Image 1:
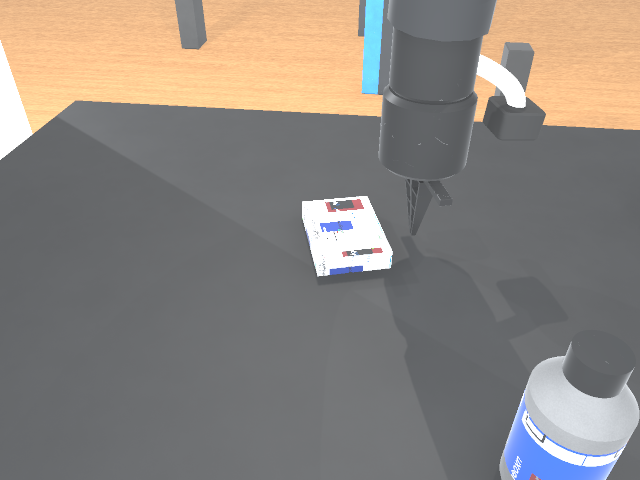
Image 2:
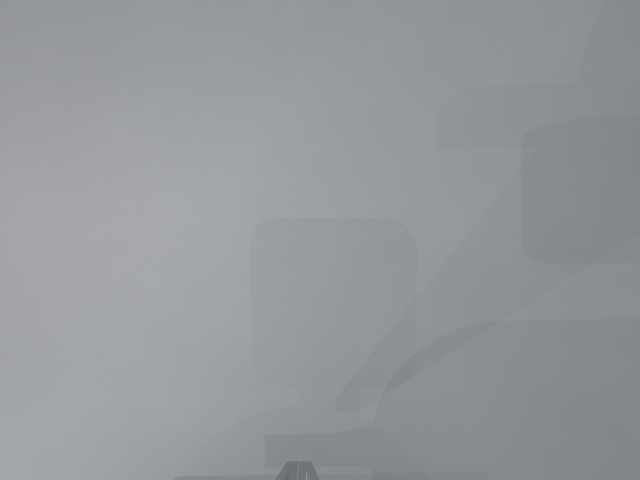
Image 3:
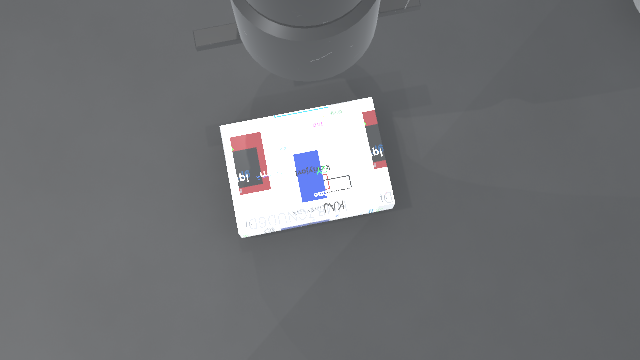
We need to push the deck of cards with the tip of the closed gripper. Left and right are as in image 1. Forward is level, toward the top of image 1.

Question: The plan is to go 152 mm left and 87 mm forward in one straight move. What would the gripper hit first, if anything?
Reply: The deck of cards
